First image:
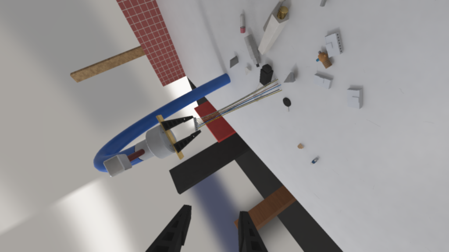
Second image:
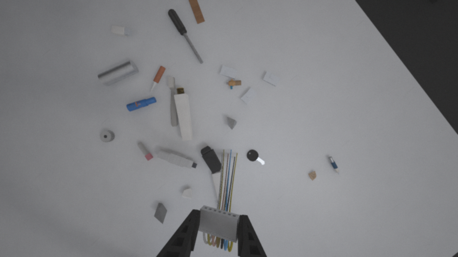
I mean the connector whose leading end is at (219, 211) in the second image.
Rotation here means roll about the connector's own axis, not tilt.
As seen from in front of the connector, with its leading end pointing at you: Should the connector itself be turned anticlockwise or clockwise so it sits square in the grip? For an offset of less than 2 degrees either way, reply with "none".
Anticlockwise

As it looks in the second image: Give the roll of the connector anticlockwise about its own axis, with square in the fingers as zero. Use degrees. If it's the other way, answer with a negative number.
-18.0
